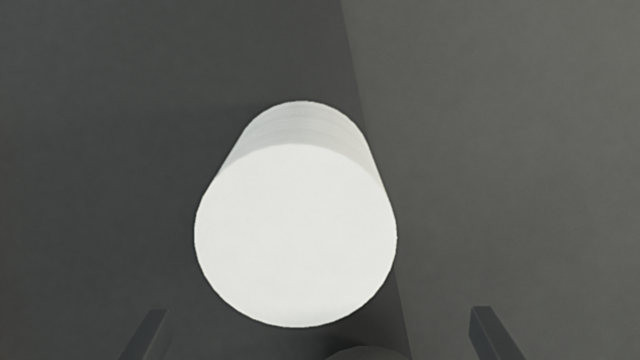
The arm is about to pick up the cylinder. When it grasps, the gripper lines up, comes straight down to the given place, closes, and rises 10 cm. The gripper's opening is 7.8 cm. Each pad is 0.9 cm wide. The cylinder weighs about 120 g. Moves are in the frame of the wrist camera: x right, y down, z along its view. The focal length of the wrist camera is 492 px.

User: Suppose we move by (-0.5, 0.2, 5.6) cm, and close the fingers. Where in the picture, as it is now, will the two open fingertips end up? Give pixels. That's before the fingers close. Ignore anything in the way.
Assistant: (201, 285) and (410, 282)

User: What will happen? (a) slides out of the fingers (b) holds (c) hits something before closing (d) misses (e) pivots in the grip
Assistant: d
